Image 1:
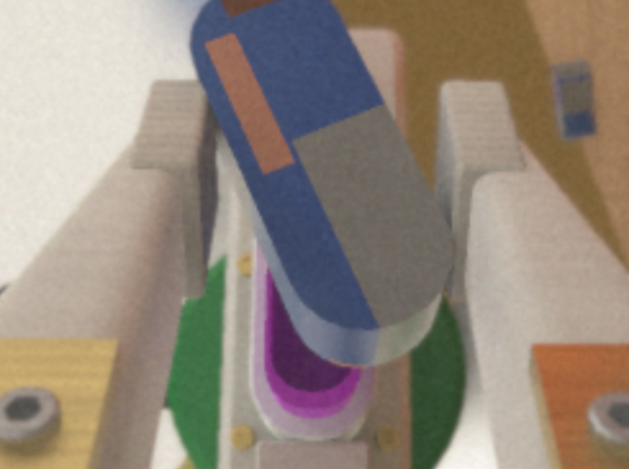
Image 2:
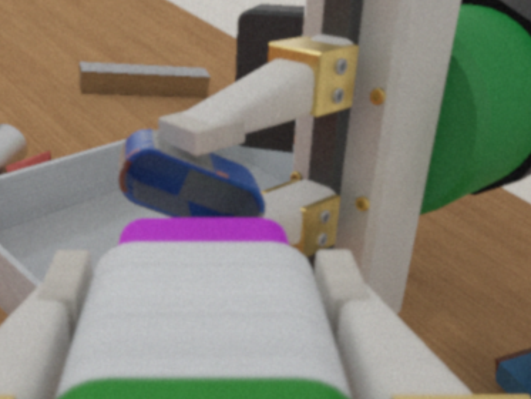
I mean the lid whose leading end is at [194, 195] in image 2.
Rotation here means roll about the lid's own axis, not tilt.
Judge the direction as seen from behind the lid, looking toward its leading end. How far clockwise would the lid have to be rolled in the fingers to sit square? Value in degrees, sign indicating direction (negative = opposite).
24

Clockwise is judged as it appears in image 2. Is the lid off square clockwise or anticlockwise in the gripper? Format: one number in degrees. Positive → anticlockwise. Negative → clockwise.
-24

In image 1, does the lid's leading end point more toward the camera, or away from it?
away

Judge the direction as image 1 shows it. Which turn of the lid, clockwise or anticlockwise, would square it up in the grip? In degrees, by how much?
24° clockwise
